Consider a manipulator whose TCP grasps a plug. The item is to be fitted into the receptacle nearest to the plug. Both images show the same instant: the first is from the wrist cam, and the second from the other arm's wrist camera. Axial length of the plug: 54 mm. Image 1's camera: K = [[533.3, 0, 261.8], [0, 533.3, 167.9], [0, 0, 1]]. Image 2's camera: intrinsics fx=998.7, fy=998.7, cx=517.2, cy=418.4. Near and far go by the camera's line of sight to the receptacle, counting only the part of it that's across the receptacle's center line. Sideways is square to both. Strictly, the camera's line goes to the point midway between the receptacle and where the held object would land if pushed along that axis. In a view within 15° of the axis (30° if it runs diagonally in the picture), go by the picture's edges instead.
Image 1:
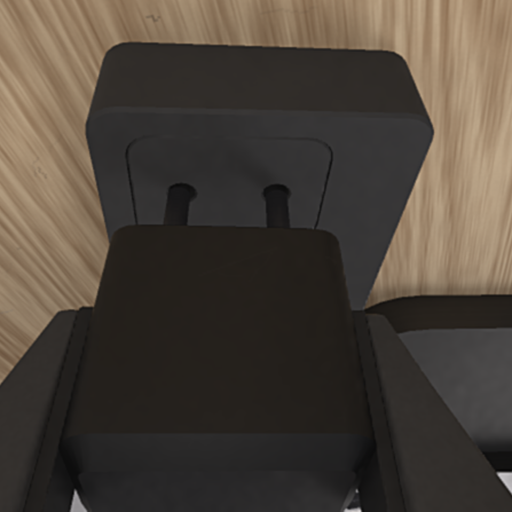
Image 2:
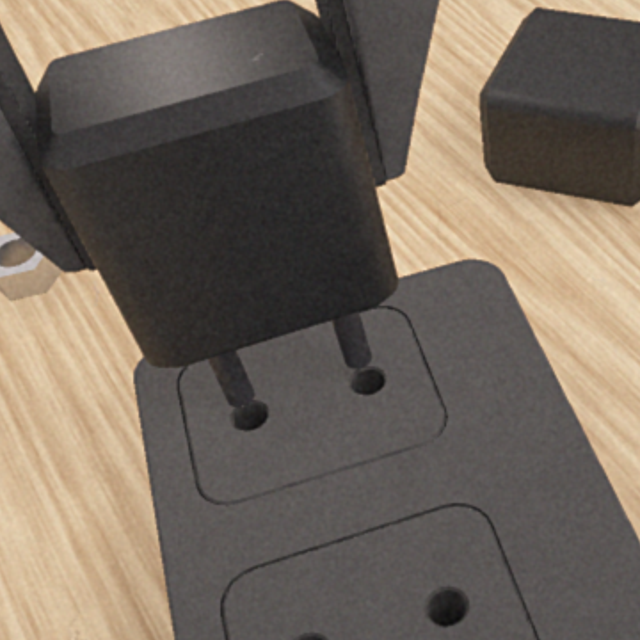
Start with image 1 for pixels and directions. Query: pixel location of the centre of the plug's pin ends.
[228, 195]

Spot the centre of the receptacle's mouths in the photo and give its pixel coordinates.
[229, 193]

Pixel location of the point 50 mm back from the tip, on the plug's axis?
[219, 469]

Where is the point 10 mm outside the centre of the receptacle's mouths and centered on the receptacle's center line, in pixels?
[229, 233]

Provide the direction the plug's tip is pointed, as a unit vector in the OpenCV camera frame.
[-0.03, -0.64, 0.76]

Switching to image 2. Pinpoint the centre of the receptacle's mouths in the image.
[309, 398]

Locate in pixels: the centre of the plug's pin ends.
[301, 380]

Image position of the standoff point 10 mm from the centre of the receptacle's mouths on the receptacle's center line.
[295, 356]

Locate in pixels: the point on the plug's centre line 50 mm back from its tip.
[190, 90]

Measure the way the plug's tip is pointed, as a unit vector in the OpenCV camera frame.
[0.11, 0.67, 0.74]

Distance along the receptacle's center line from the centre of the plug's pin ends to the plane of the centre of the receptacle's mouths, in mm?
2.2 mm

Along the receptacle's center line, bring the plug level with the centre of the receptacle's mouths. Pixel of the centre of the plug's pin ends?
[304, 389]

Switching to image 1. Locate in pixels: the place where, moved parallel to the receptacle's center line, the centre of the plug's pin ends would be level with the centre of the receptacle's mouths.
[228, 186]

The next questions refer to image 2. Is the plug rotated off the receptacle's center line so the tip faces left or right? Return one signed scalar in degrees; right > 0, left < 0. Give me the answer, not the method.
+2

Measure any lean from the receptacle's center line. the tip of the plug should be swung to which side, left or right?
left

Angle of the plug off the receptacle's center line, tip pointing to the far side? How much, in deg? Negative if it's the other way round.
-6

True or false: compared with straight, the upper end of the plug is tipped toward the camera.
False

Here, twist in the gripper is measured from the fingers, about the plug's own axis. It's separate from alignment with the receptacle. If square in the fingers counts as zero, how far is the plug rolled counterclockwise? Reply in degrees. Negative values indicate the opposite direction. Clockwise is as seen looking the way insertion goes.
0

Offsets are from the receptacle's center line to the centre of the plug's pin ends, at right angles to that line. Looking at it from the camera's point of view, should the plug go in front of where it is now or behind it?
front

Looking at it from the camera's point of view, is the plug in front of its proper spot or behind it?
behind

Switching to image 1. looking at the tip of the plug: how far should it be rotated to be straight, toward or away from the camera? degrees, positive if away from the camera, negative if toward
-6°
